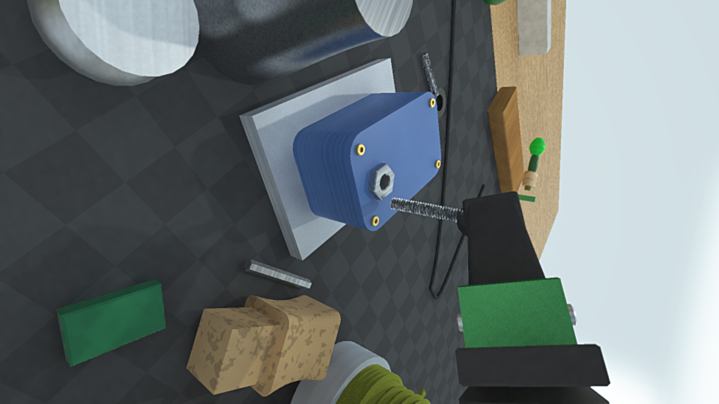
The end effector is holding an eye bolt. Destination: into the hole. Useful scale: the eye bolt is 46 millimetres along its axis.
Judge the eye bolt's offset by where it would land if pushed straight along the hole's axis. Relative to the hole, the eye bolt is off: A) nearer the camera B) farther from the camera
B
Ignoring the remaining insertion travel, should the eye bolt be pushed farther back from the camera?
No.
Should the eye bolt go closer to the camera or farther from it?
Closer
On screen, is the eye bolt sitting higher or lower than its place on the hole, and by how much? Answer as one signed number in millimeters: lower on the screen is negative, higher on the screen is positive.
-7.6 mm
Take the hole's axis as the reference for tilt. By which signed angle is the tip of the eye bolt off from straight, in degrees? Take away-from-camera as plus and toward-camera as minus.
-10°
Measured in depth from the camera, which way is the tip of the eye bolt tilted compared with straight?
Toward the camera
